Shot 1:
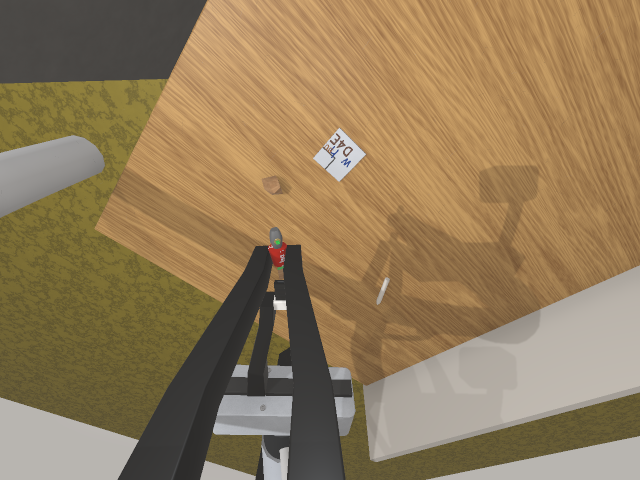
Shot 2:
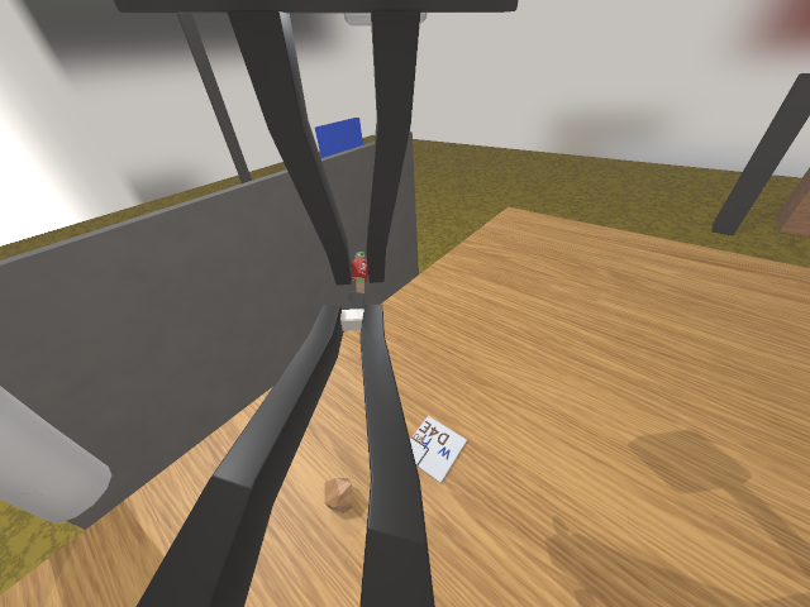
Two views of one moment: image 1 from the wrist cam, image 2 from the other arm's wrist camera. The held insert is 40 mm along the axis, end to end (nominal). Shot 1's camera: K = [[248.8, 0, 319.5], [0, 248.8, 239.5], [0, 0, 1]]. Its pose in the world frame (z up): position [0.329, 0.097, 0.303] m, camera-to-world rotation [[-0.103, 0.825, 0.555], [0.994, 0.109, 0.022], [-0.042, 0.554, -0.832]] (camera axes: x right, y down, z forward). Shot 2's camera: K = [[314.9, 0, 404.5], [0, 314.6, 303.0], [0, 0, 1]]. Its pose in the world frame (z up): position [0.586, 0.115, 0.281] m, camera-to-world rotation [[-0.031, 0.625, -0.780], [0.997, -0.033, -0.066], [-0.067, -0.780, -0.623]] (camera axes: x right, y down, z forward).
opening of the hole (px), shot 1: (280, 282)
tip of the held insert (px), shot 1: (282, 278)
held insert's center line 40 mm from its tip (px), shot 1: (274, 229)
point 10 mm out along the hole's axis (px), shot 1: (279, 270)
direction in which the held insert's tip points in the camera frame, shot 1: [0.03, 0.80, 0.60]
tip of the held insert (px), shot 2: (359, 293)
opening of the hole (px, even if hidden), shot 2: (356, 296)
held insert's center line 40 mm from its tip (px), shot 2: (360, 254)
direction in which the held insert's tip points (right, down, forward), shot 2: [0.10, 0.66, -0.75]
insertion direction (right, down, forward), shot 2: [0.06, 0.61, -0.79]
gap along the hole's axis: 3 mm
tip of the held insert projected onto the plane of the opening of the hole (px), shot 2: (359, 296)
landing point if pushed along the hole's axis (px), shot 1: (282, 281)
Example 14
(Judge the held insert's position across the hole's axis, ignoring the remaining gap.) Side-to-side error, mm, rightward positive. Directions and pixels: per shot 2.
2 mm
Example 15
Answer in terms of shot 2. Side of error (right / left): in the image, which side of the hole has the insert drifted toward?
Right
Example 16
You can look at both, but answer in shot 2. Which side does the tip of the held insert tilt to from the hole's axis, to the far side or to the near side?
far side
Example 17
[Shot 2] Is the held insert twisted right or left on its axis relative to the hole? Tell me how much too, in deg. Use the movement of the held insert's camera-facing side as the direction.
Hard to tell from this view: somewhere between 10° right and 53° right. A closer look or another angle would help.
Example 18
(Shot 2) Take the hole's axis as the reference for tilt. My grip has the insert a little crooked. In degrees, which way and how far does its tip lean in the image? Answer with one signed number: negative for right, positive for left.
-3°
